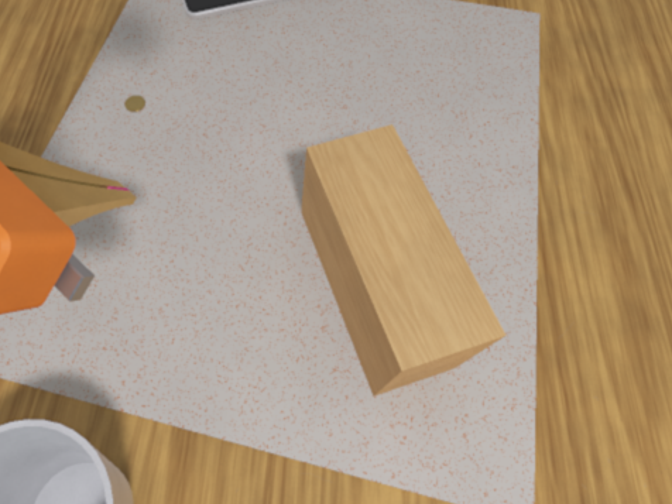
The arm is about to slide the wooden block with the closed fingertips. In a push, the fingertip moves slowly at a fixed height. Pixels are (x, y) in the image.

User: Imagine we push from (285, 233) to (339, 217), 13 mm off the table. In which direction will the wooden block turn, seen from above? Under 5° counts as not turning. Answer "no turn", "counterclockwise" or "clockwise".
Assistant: clockwise
